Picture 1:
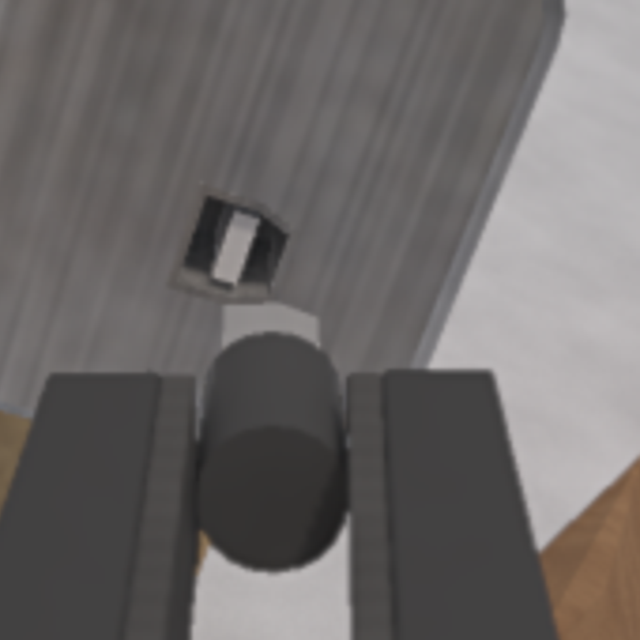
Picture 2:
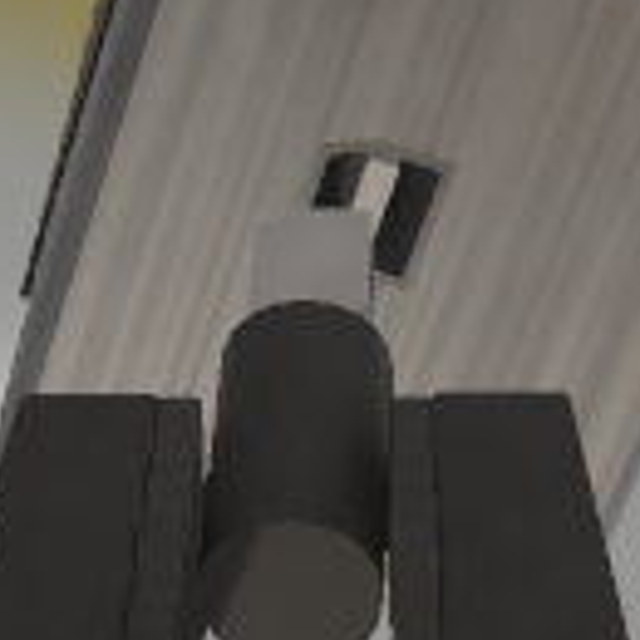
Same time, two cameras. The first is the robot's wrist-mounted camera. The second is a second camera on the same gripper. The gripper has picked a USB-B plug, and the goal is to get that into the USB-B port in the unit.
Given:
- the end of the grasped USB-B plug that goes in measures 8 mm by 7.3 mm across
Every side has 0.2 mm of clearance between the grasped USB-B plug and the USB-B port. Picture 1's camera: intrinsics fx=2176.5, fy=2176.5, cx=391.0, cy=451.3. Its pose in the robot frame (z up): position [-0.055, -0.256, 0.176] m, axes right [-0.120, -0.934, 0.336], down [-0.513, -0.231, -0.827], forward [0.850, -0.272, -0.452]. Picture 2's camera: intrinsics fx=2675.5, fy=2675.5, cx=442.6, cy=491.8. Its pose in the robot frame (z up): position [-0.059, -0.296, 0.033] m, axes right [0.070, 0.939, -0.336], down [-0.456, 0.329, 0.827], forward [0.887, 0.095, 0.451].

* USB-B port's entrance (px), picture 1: [235, 252]
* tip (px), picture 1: [272, 351]
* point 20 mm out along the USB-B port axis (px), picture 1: [225, 357]
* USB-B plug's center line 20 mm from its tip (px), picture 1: [272, 434]
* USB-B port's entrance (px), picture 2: [369, 209]
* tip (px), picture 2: [315, 259]
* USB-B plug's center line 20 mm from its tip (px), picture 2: [301, 450]
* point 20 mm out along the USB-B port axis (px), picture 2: [369, 335]
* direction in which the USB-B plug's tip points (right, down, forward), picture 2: [0.00, -0.62, 0.78]
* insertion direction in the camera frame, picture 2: [-0.03, -0.49, 0.87]
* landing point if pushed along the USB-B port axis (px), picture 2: [319, 175]
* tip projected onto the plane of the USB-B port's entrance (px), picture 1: [275, 278]

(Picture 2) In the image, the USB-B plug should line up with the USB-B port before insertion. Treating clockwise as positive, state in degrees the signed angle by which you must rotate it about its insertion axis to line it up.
+19°

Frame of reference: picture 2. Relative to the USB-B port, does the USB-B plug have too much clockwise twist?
No.

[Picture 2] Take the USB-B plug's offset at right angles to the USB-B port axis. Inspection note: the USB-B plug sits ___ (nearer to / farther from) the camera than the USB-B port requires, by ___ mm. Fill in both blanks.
Nearer to, 2.4 mm

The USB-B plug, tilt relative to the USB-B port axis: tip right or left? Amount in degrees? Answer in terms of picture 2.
1° right

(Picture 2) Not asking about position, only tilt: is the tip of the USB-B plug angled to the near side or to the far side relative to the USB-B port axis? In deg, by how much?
9° to the near side

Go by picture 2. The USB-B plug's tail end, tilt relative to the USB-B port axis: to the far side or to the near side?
far side

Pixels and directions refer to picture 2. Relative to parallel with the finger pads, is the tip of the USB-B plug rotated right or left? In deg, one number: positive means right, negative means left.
2
